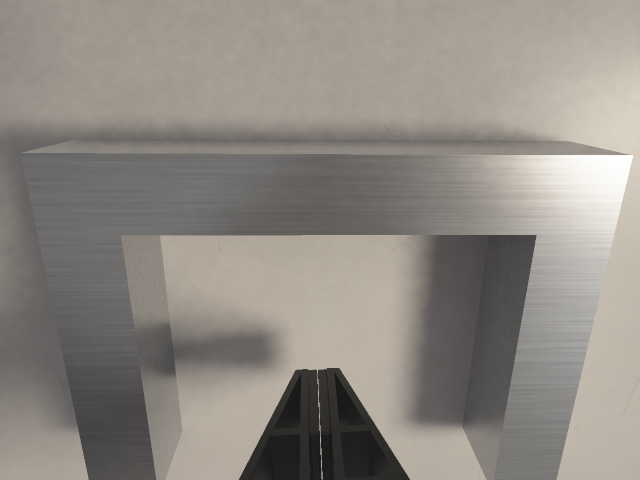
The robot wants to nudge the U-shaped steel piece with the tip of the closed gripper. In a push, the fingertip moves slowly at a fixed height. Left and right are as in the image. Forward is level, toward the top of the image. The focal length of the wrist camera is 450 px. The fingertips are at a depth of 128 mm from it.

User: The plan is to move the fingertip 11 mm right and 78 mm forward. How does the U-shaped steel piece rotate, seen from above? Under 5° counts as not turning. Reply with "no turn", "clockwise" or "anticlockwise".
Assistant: no turn

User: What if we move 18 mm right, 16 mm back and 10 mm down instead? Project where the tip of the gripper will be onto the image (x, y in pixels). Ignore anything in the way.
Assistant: [373, 412]

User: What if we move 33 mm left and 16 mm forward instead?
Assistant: [197, 347]

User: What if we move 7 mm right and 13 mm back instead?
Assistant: [343, 429]
